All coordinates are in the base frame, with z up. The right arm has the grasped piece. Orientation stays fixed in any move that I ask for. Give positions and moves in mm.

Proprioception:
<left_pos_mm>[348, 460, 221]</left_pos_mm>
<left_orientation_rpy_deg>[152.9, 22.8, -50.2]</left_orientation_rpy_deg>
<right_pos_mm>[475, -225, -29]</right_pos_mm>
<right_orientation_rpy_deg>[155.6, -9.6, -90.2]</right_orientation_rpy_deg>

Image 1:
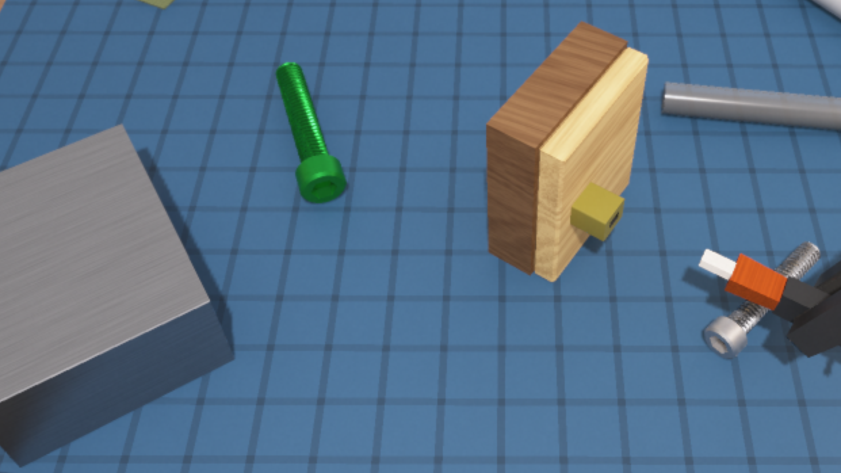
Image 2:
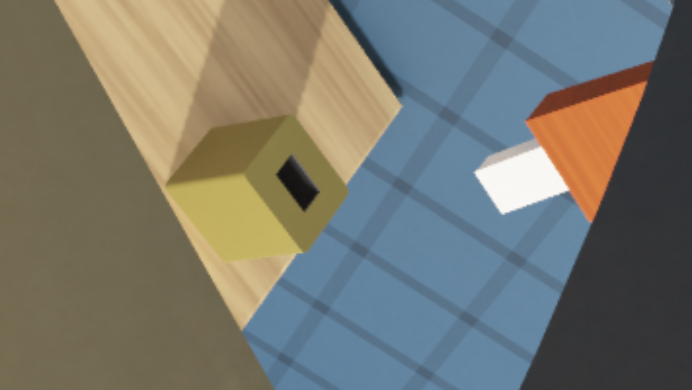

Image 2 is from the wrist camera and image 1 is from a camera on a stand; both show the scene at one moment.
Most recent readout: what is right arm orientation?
[155.6, -9.6, -90.2]
